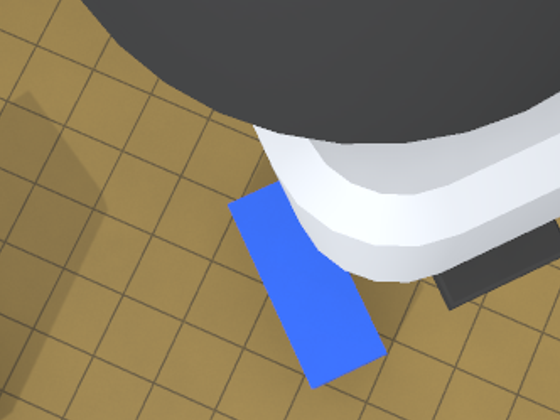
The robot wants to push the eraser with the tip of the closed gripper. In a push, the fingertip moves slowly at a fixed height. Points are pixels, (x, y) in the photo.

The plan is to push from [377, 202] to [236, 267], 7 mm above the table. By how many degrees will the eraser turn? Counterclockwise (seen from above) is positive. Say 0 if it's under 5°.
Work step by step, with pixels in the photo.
In the photo, it goes mostly left.
The center of mass is at [308, 280].
The push's line passes above the center of mass.
Pushing left, above the center of mass, turns it counterclockwise.
Answer: 49
